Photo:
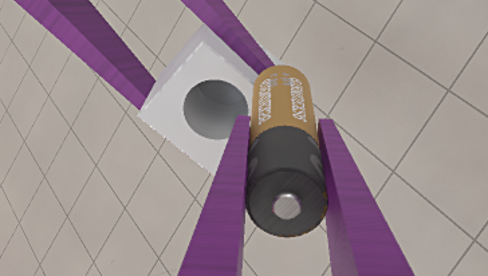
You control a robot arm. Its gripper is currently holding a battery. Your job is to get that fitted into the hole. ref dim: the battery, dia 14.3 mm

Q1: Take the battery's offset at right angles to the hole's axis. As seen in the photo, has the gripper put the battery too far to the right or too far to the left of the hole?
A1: It has put it too far to the right.
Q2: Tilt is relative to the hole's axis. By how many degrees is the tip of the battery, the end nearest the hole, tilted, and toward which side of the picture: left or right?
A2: 2° to the left
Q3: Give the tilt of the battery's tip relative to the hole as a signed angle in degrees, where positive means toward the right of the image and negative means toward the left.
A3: -2°
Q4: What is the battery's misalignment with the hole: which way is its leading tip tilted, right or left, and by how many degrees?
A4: Left, 2 degrees
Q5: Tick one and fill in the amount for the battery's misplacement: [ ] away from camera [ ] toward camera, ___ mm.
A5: Toward camera, 8.2 mm
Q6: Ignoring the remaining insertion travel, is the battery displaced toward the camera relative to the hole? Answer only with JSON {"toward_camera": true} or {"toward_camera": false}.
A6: {"toward_camera": true}
